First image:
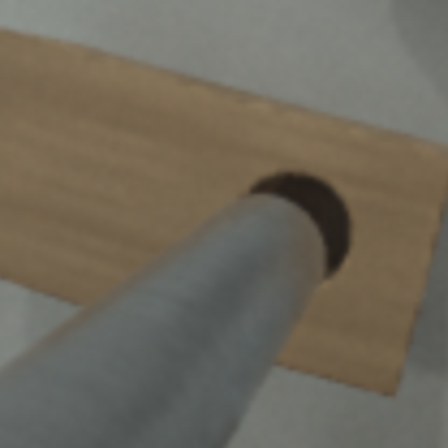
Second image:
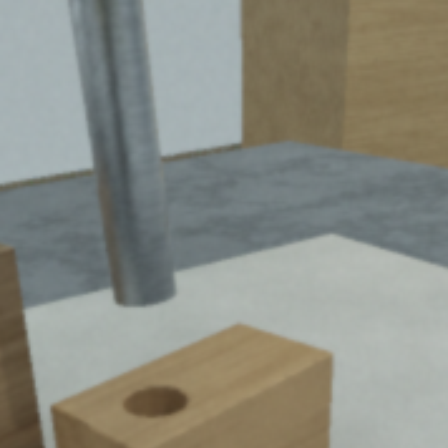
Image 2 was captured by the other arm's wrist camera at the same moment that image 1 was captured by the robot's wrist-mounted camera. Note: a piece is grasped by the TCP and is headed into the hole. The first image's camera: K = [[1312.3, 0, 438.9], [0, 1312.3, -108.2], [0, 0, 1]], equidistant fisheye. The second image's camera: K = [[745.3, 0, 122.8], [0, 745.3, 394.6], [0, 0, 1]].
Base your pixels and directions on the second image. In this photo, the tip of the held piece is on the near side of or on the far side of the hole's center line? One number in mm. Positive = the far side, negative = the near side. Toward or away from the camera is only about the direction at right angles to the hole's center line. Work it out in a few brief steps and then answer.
Tip at x=145, y=296, hole at x=155, y=400
Gap along the axis ≈ 22.4 mm
Pushed straight in, it lands at x=153, y=400
Its miss has a component of 0.2 px to the far side
Scale that way ≈ 2.29 px/mm
Offset = 0.2 / 2.29 = 0.1 mm
Final answer: 0.1

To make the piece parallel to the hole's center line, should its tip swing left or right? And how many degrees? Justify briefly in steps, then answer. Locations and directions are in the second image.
Tip at x=145, y=296
30 mm back along its center line: x=122, y=131
If it were straight, that would be at x=133, y=130
The difference has a component of 10.5 px left
At about 5.81 px/mm, that's 10.5 / 5.81 = 1.8 mm
Its back end leans asin(1.8 / 30) = 3° that way, so its tip points right
Final answer: 3° left
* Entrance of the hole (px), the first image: x=292, y=232
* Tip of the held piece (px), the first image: x=262, y=257
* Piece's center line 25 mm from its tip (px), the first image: x=211, y=313
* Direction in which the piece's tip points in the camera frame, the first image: [0.02, 0.10, 0.99]
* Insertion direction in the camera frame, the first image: [0.03, 0.17, 0.99]
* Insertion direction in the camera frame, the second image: [0.08, 0.89, 0.46]
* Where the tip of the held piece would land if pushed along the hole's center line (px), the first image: x=294, y=236

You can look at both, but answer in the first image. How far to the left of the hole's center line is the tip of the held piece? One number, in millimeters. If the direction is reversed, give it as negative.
-0.2

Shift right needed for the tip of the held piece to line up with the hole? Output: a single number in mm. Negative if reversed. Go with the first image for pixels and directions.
-0.2
